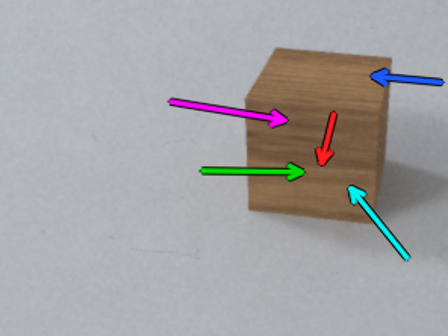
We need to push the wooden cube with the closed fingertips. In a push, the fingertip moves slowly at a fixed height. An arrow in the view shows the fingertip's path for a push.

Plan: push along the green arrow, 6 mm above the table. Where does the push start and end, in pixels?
From (202, 170) to (301, 172)

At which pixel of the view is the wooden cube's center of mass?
(322, 132)

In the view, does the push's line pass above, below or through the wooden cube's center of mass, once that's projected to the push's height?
Through it

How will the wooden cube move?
It slides along with almost no turn.
